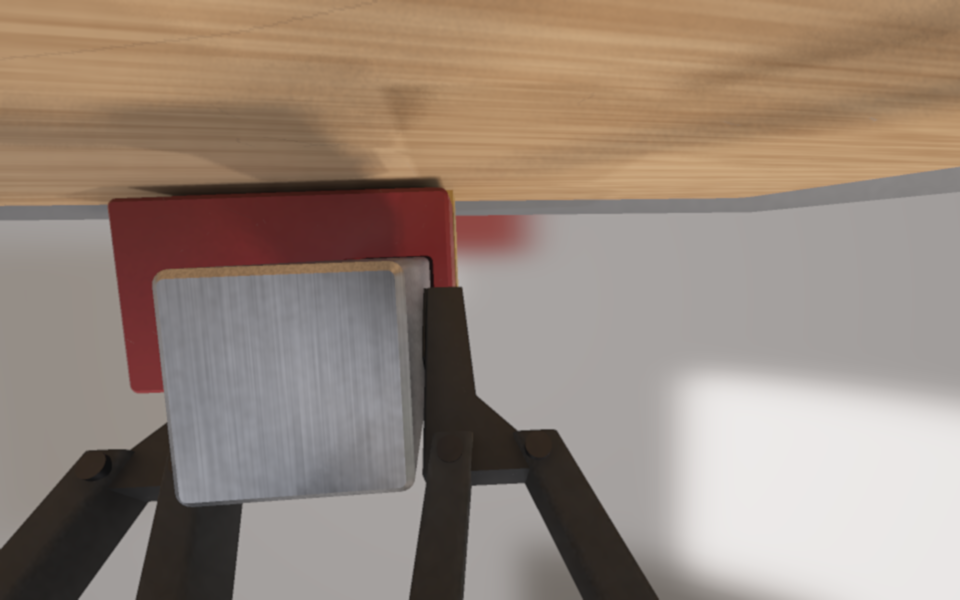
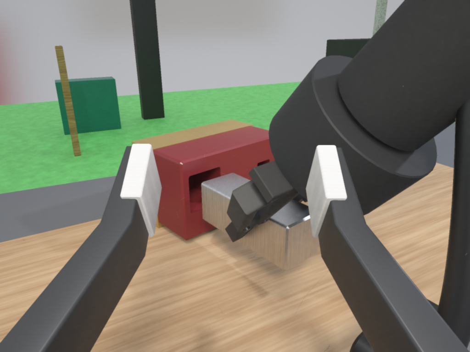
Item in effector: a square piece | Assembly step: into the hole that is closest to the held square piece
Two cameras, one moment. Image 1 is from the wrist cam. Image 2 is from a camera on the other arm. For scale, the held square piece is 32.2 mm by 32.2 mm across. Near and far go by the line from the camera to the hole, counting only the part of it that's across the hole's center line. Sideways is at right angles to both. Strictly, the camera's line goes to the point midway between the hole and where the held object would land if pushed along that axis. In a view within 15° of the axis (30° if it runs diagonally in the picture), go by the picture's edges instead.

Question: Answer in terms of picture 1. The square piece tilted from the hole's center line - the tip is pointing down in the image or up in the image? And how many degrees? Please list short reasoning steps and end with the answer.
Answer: Tip at [381, 308]
50 mm back along its center line: [348, 336]
If it were straight, that would be at [337, 338]
The difference has a component of 2.4 px up in the image
At about 4.58 px/mm, that's 2.4 / 4.58 = 0.5 mm
Its rear end leans asin(0.5 / 50) = 1° that way, so its tip points down in the image
Answer: Down, 1°

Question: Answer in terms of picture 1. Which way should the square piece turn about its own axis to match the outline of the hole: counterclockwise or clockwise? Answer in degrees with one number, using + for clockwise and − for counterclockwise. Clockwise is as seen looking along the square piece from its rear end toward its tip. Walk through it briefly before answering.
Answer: Across its tip, its midline runs from [378, 262] to [383, 353]
Matched to the hole, that would run from [378, 262] to [383, 353]
So it's rolled about 0°
Answer: 0

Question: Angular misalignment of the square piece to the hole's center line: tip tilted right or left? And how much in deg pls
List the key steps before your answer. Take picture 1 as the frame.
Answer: Tip at [381, 308]
50 mm back along its center line: [348, 336]
If it were straight, that would be at [337, 338]
The difference has a component of 10.6 px right
At about 4.68 px/mm, that's 10.6 / 4.68 = 2.3 mm
Its rear end leans asin(2.3 / 50) = 3° that way, so its tip points left
Answer: Left, 3°
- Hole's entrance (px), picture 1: [389, 302]
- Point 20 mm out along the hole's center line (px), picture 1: [378, 310]
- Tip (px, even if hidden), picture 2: [217, 195]
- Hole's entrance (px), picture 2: [205, 189]
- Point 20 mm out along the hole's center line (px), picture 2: [221, 197]
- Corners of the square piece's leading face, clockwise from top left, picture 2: [201, 183], [232, 173], [232, 206], [203, 218]
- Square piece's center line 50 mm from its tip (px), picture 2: [261, 218]
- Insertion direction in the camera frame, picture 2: [-0.68, -0.27, 0.68]
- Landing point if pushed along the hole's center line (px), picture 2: [205, 189]
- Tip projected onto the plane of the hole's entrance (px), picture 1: [389, 303]
